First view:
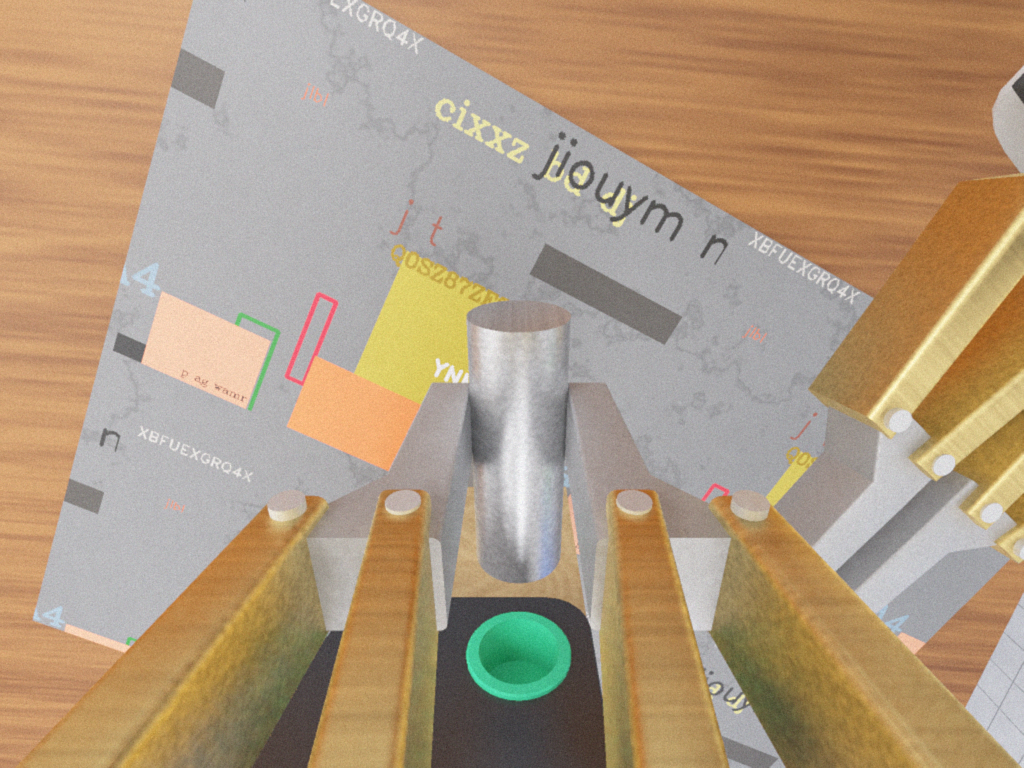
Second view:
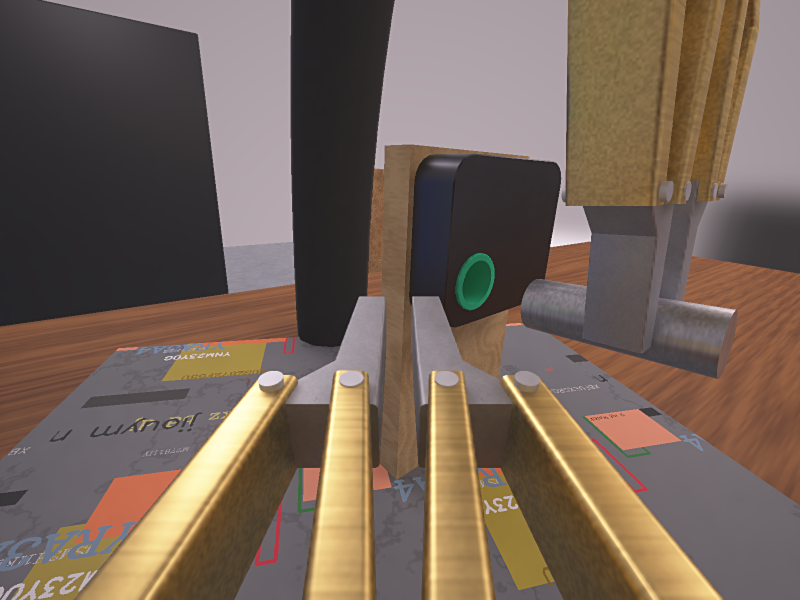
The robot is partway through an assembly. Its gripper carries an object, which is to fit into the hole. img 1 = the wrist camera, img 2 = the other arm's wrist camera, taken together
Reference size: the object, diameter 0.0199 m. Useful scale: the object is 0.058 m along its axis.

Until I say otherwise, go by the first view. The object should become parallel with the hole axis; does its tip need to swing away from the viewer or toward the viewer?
toward
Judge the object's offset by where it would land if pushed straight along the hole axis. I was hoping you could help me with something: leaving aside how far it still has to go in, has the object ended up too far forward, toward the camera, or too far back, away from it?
back
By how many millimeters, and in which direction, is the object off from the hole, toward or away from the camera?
2 mm away from the camera
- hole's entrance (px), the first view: (518, 649)
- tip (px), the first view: (518, 551)
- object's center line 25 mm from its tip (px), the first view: (518, 462)
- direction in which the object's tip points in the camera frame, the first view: [0.00, 0.91, 0.42]
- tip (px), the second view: (534, 303)
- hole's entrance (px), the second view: (477, 282)
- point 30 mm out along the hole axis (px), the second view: (538, 300)
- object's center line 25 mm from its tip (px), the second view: (601, 317)
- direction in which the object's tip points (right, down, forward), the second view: [-0.65, -0.18, 0.74]
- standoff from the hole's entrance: 0.028 m
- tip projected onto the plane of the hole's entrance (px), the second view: (477, 285)
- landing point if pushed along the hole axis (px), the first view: (518, 644)
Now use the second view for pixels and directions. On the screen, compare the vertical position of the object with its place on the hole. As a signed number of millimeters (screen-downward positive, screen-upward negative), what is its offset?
+1 mm
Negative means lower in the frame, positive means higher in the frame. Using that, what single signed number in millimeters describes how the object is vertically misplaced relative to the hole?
-1 mm
